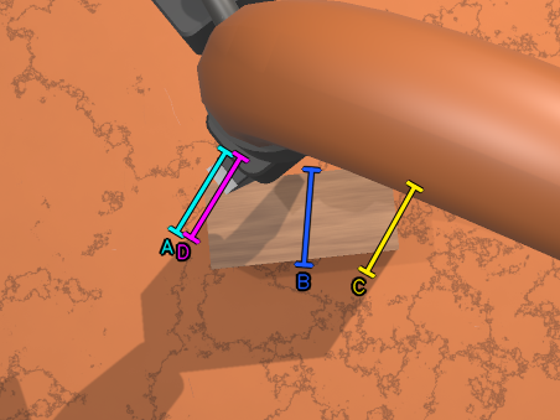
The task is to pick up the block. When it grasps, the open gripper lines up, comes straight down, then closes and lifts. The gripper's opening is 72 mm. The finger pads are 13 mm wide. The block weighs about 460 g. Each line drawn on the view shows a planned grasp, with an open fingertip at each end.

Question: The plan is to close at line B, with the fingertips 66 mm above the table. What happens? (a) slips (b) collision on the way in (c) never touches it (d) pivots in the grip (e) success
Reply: e
